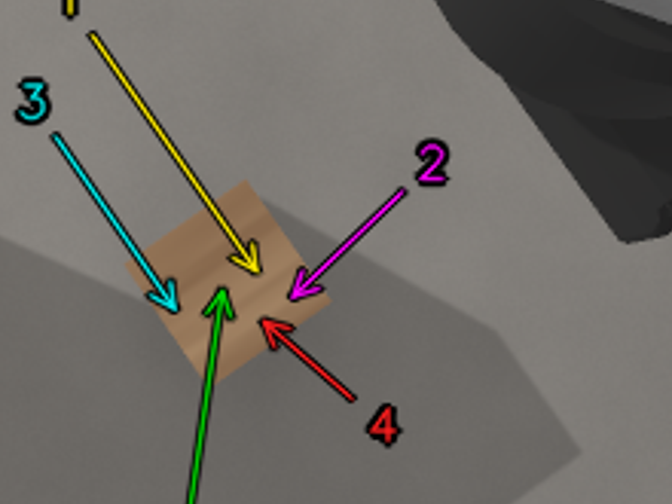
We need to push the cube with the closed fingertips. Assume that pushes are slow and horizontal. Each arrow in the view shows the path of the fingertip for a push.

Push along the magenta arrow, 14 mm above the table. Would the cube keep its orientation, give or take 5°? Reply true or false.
false
